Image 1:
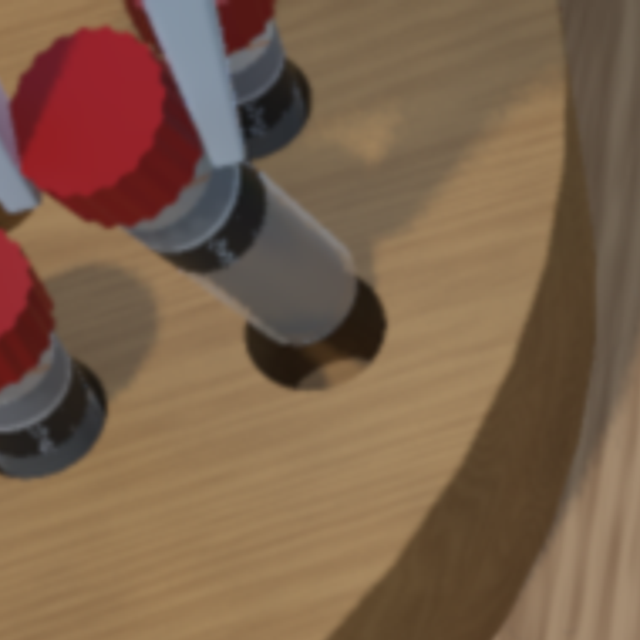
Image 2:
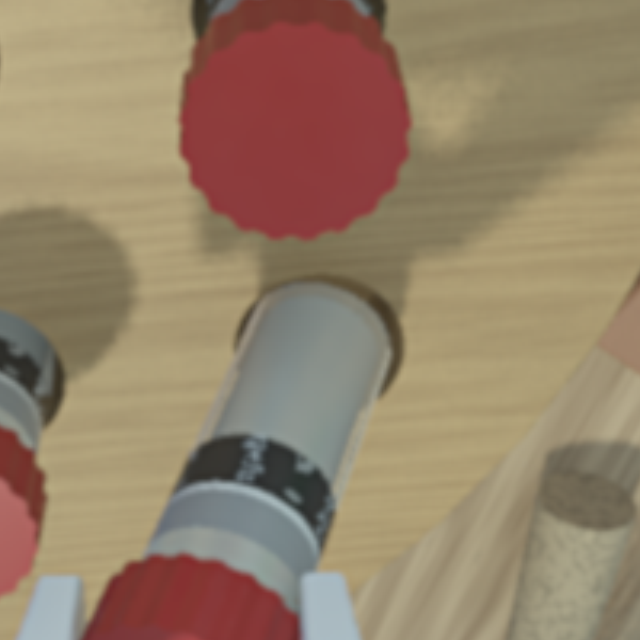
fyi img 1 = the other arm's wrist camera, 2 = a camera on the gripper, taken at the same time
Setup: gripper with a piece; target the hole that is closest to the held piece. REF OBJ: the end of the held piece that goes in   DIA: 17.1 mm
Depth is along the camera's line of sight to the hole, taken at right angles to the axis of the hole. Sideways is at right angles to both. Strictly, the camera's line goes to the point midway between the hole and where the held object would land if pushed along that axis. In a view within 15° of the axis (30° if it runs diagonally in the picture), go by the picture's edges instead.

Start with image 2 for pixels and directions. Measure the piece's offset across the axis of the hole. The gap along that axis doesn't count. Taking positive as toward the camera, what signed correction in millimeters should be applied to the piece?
-4.1 mm

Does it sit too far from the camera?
No.

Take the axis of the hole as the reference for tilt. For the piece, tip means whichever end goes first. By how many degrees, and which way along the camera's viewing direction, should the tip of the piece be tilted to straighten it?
7° away from the camera

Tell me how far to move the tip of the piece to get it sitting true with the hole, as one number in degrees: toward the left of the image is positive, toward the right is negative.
16°

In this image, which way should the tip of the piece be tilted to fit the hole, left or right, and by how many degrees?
Left, 16 degrees
